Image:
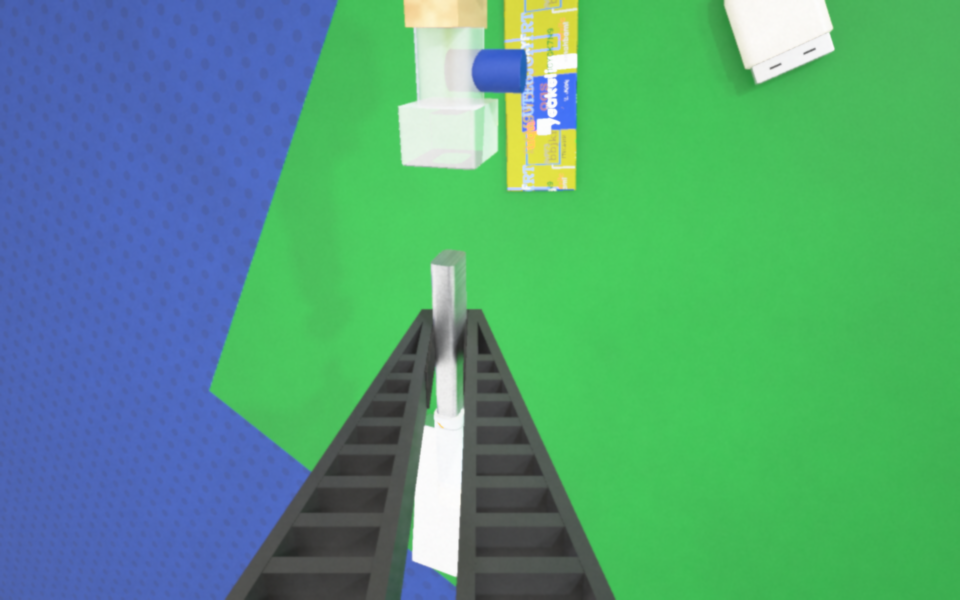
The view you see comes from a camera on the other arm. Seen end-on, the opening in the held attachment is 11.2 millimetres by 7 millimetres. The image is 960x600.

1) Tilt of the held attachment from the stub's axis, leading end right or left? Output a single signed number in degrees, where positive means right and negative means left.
0
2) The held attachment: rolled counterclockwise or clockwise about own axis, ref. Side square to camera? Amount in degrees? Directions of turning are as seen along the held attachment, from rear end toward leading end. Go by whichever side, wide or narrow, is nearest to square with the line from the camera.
clockwise, 18°
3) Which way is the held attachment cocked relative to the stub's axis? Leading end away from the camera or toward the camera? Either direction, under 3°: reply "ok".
ok
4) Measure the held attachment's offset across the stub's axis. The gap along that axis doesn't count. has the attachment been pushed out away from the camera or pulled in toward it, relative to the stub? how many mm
pushed out away from the camera, 4 mm
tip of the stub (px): (448, 257)
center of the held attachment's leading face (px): (452, 158)
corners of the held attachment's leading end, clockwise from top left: (400, 165), (433, 147), (498, 151), (475, 170)
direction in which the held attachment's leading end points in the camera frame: [0.00, 0.89, 0.45]
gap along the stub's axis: 23 mm
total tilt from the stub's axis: 0°
